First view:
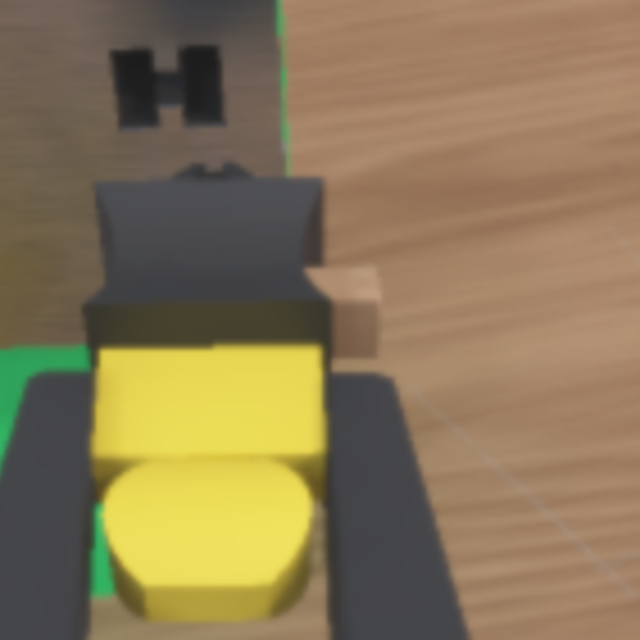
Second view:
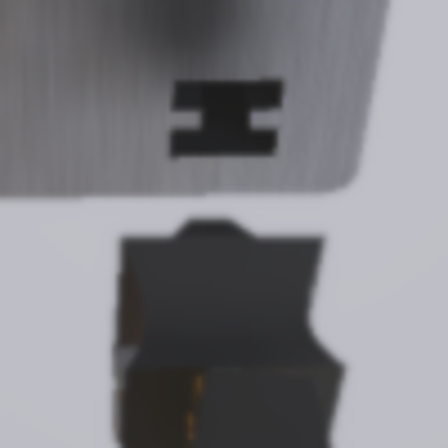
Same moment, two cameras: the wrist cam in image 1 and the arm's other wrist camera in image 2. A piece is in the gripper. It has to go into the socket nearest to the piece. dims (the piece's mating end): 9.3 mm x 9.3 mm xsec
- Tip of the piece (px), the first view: (214, 176)
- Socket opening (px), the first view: (168, 89)
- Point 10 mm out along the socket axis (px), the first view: (165, 161)
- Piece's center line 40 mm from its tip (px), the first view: (208, 563)
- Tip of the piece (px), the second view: (208, 230)
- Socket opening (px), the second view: (225, 119)
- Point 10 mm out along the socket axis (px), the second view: (234, 197)
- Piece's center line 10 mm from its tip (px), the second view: (215, 316)
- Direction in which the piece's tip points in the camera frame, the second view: [-0.09, -0.68, 0.73]
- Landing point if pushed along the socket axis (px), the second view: (200, 151)
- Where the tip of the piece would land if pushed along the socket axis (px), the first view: (215, 103)
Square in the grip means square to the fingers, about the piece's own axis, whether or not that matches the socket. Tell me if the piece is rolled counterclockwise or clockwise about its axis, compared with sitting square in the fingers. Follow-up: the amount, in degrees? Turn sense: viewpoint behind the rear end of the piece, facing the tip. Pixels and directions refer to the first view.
Counterclockwise, 3 degrees
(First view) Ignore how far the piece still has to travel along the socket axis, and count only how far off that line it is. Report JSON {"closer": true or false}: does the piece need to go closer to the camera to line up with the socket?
{"closer": true}
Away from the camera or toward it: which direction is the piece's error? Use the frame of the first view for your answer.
Away from the camera.
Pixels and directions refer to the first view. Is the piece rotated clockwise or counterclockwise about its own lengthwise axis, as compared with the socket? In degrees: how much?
Clockwise, 1 degree
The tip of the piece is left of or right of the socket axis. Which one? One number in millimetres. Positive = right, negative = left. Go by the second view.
-2.7
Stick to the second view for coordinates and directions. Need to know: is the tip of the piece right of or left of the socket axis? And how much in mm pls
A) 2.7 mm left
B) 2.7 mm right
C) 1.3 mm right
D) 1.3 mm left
A
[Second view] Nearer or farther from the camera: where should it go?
nearer
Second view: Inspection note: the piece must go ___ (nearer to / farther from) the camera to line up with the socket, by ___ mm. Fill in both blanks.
Nearer to, 4.1 mm
